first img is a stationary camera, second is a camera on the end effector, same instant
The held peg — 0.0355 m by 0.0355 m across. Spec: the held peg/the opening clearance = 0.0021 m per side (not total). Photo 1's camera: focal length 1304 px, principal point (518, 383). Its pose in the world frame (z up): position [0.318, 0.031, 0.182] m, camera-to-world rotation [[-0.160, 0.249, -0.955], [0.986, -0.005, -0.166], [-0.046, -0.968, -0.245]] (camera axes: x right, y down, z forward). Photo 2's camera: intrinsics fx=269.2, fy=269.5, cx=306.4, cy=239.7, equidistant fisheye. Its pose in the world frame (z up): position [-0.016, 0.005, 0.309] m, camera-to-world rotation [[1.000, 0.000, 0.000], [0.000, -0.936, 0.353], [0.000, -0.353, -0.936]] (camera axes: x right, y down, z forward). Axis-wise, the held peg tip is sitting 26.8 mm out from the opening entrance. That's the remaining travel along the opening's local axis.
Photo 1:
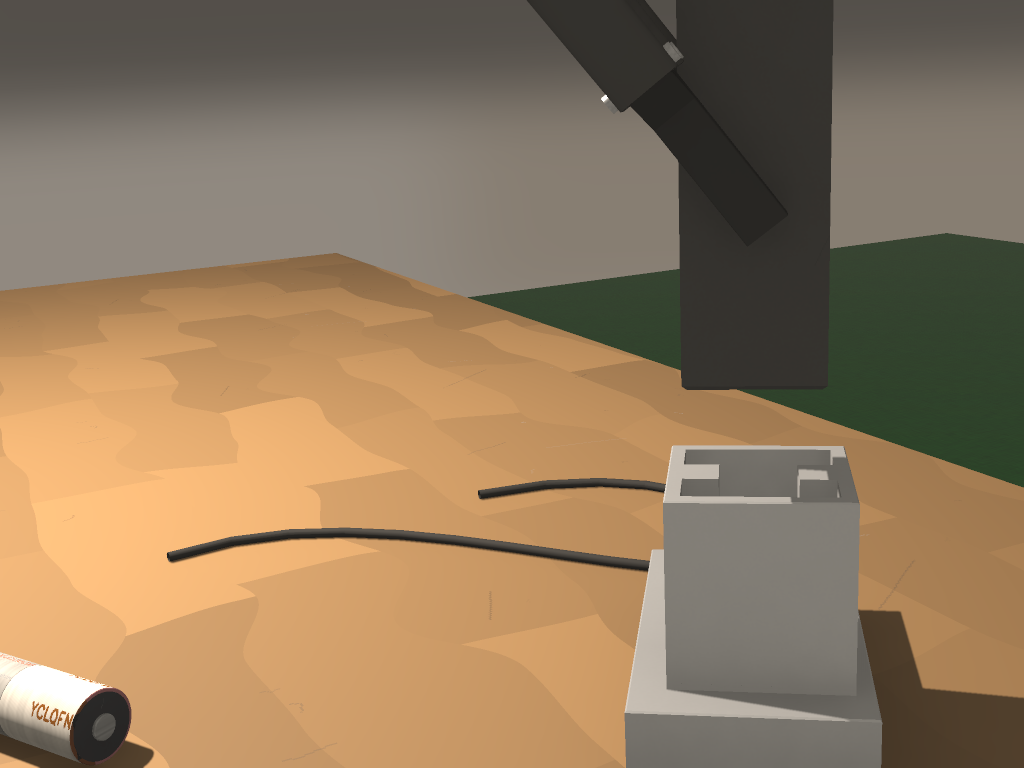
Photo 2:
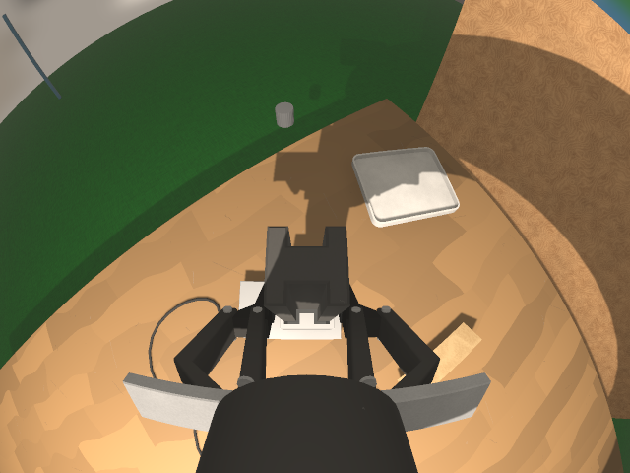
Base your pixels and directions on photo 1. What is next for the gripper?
It's lined up and straight, so push it straight in.
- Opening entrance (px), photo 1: (758, 471)
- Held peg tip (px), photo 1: (753, 373)
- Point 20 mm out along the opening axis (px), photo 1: (758, 398)
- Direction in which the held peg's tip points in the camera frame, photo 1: [0.04, 0.97, 0.25]
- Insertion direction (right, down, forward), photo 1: [0.05, 0.97, 0.25]
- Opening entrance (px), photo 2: (306, 301)
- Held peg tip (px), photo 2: (306, 299)
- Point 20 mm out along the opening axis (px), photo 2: (306, 298)
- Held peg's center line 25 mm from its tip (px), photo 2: (306, 293)
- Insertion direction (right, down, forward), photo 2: [0.00, 0.35, 0.94]
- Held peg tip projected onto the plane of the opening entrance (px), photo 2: (306, 303)
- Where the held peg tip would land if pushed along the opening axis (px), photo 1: (753, 471)
